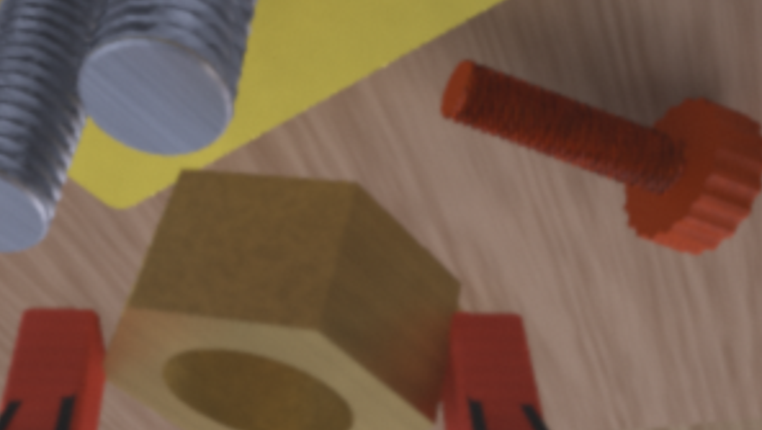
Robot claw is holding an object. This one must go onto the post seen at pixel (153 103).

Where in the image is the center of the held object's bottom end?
x=296, y=263

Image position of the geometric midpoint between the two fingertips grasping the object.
x=272, y=338

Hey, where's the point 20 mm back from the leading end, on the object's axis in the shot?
x=257, y=396

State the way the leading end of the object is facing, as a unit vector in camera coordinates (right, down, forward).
[0.25, -0.82, 0.52]

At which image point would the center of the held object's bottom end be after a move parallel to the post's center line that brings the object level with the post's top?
x=314, y=139

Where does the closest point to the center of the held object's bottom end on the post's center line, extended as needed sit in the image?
x=118, y=225

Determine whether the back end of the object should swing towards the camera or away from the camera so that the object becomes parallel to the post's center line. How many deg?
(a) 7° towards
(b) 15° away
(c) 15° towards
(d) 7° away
a

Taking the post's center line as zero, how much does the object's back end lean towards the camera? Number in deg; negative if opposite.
-7

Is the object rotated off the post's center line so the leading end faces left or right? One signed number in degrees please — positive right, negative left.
6

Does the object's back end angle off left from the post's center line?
Yes
